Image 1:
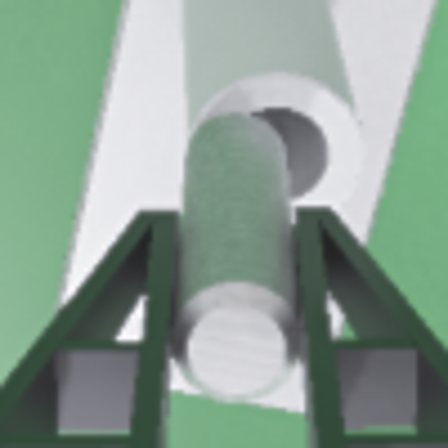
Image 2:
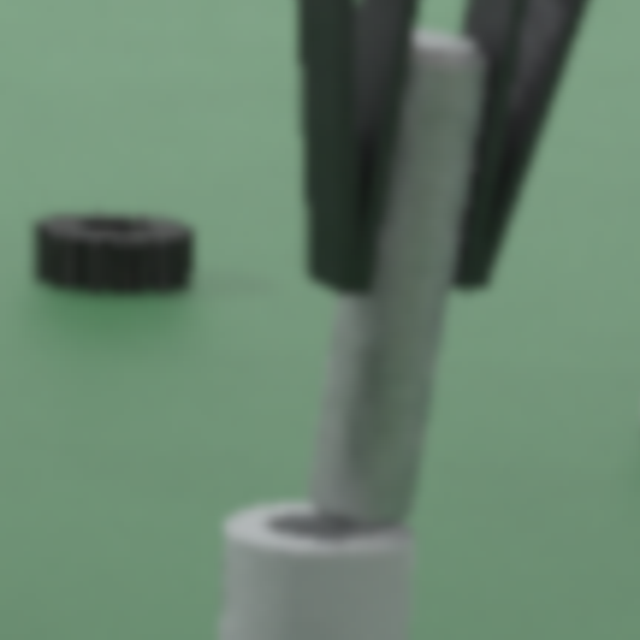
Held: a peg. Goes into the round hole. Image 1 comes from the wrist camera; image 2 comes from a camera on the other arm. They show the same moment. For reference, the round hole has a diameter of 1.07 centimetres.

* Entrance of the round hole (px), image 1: [276, 155]
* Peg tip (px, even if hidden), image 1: [235, 157]
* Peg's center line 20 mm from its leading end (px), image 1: [235, 230]
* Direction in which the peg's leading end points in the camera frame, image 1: [-0.02, -0.28, 0.96]
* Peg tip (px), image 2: [357, 516]
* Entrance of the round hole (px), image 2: [320, 526]
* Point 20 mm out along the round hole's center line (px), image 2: [331, 314]
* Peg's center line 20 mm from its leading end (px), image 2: [390, 311]
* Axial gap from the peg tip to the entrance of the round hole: 0.6 mm
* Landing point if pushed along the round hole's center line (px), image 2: [357, 522]
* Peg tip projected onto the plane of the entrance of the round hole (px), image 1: [235, 154]
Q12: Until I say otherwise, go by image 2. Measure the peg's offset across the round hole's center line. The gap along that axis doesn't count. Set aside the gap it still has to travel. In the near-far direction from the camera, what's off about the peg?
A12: It's too far from the camera.
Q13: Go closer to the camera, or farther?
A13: Closer.
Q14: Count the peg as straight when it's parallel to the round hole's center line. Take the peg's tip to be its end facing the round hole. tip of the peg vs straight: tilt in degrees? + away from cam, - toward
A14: +4°
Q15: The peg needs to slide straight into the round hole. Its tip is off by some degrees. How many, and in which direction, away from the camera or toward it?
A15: 4 degrees, away from the camera.
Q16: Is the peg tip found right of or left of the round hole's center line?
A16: Right
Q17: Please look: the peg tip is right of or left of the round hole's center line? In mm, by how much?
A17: 3.4 mm right
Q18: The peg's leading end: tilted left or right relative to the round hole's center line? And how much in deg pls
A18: 6° left
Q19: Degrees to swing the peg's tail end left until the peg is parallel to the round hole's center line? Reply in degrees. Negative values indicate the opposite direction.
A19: 6
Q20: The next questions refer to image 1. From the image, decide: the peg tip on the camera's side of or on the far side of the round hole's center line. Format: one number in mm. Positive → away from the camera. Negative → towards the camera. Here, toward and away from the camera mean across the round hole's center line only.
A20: -0.7
